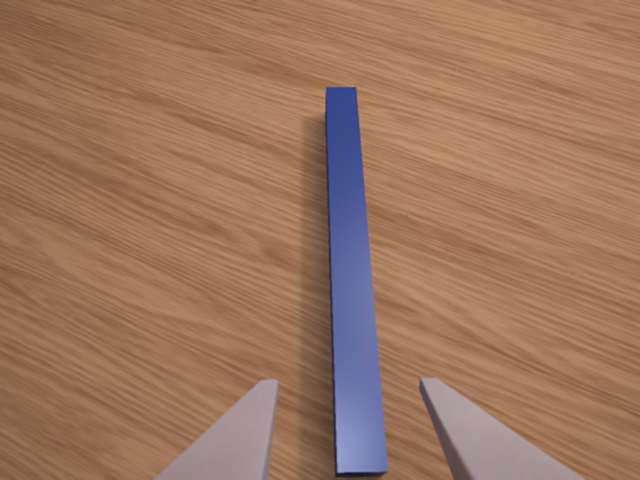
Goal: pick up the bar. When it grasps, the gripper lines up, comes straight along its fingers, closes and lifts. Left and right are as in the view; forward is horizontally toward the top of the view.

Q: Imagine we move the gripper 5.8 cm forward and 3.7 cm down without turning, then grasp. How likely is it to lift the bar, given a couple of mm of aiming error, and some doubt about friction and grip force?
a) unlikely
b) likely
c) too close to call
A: c

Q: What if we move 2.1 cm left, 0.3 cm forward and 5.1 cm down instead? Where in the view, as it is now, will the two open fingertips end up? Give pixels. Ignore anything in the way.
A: (231, 412) and (336, 411)

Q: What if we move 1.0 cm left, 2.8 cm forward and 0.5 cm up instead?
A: (247, 286) and (378, 285)

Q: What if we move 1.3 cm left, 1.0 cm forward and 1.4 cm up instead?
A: (229, 334) and (378, 333)

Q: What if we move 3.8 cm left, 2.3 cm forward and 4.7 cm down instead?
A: (193, 358) and (294, 357)
